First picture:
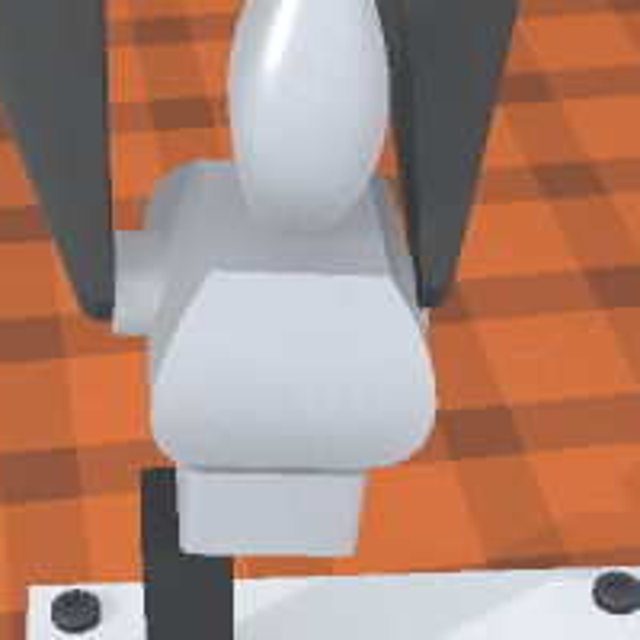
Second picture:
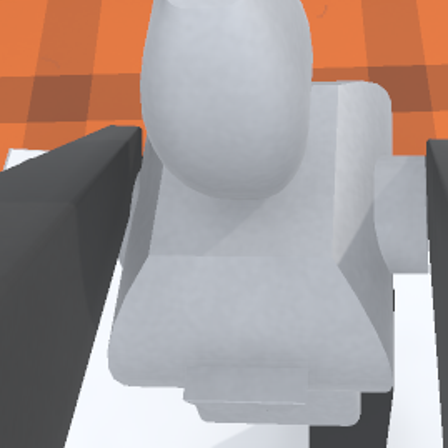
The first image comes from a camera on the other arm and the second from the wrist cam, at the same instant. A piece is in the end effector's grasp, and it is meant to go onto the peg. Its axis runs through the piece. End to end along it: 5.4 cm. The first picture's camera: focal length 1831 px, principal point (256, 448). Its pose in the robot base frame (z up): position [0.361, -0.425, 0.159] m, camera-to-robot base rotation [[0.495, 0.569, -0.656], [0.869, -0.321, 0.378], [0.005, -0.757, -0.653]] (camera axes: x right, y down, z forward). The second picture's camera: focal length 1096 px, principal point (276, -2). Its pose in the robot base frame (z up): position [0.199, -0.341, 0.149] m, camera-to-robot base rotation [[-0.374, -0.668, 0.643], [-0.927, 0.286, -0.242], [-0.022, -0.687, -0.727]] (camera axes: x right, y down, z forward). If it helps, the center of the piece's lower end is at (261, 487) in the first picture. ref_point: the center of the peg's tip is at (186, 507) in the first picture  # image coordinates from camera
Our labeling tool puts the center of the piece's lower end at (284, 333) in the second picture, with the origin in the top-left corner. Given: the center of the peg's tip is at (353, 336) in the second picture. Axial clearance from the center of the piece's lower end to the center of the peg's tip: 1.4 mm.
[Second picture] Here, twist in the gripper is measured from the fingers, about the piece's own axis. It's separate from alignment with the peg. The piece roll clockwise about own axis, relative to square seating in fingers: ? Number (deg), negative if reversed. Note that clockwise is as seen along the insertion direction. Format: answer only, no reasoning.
0
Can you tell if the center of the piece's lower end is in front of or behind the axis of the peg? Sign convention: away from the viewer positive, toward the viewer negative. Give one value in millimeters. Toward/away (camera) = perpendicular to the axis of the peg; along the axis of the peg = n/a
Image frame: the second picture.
-1
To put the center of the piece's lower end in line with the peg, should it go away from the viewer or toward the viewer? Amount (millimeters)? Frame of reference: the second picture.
Away, 1 mm
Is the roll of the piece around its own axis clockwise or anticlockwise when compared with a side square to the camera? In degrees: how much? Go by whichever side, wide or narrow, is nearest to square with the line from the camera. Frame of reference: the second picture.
Clockwise, 15°
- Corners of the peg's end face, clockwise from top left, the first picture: (140, 468), (228, 465), (233, 548), (141, 551)
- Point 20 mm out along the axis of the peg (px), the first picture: (181, 341)
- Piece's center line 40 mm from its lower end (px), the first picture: (303, 120)
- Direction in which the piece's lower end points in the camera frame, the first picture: [-0.08, 0.76, 0.64]
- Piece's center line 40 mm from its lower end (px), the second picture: (234, 99)
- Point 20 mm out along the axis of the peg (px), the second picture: (359, 236)
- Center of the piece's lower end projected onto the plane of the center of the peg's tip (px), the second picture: (284, 339)
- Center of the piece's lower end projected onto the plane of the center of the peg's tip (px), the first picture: (261, 498)
